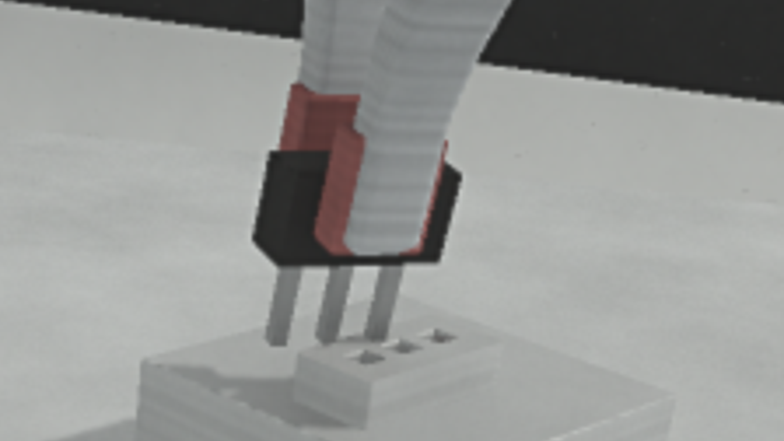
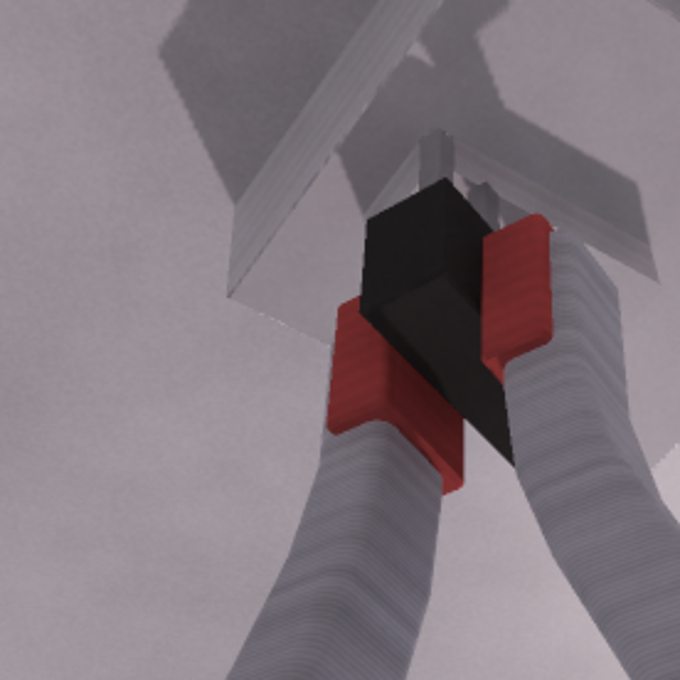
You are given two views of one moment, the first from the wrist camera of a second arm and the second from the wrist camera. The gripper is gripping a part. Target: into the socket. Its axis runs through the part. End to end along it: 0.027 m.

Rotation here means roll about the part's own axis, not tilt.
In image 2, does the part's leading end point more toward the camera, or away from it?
Away
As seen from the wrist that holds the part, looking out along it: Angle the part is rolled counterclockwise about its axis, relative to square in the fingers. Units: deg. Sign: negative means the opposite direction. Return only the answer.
3
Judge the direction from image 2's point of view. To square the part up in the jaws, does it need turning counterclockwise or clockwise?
Clockwise
